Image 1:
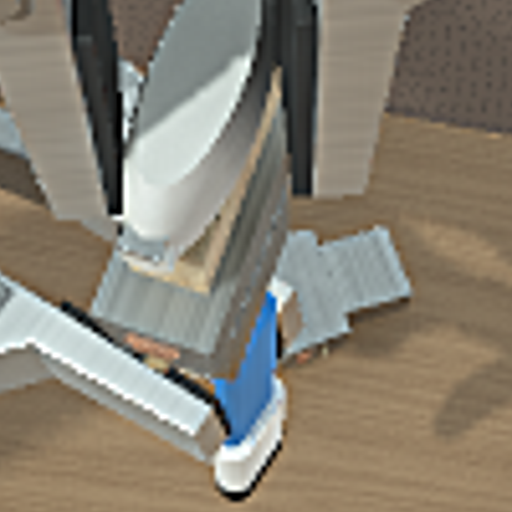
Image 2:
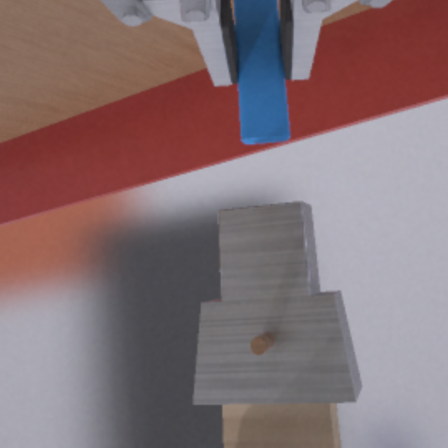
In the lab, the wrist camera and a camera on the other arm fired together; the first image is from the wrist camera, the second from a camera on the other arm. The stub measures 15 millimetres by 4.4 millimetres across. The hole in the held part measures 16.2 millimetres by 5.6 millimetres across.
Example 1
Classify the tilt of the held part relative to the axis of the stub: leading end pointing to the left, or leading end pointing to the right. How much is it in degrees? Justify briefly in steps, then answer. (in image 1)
Leading end at [218, 290]
50 mm back along its center line: [207, 160]
If it were straight, that would be at [207, 160]
The difference has a component of 0.0 px to the left
At about 8.88 px/mm, that's 0.0 / 8.88 = 0.0 mm
Its back end leans asin(0.0 / 50) = 0° that way
Answer: 0 deg
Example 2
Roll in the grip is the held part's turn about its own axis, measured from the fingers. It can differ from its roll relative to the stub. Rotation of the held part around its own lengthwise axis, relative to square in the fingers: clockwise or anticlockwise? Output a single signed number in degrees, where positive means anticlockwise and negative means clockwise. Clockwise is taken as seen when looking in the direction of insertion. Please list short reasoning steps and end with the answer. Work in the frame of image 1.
Across its leading end, its midline runs from [174, 276] to [263, 305]
Square in the fingers, that would run from [172, 295] to [265, 286]
So it's rolled about 24° clockwise
Answer: -24
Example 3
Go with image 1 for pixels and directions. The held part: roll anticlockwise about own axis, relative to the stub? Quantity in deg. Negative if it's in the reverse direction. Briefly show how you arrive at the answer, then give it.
Across its leading end, its midline runs from [174, 276] to [263, 305]
Matched to the stub, that would run from [180, 265] to [257, 316]
So it's rolled about 15° anticlockwise
Answer: 15
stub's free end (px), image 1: [244, 329]
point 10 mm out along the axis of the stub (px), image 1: [243, 311]
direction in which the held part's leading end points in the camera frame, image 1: [0.00, 0.38, 0.93]
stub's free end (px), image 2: [266, 142]
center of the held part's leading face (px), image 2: [265, 207]
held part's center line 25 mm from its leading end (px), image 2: [272, 307]
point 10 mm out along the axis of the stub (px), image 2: [268, 175]
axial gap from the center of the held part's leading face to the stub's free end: 19.1 mm
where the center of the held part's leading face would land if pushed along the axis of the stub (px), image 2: [260, 140]
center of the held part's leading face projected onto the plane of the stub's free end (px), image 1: [222, 327]
